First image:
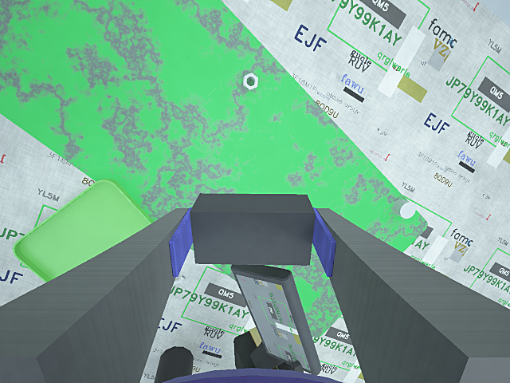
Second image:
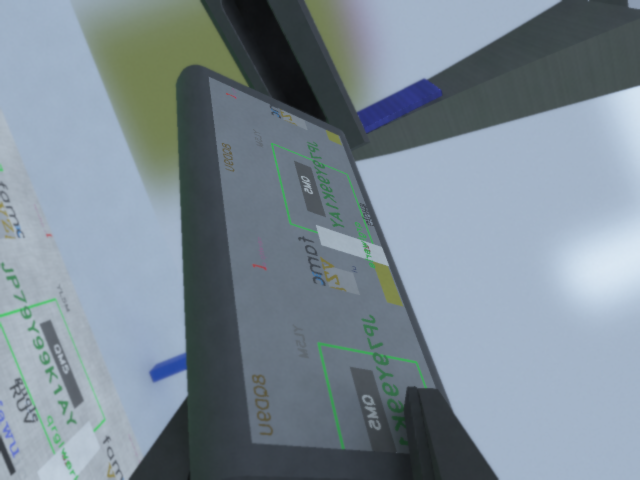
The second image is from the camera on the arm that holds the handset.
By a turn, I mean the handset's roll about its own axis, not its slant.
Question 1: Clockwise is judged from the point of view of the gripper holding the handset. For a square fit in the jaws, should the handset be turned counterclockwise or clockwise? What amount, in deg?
33 degrees counterclockwise
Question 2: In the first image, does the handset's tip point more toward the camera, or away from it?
Toward
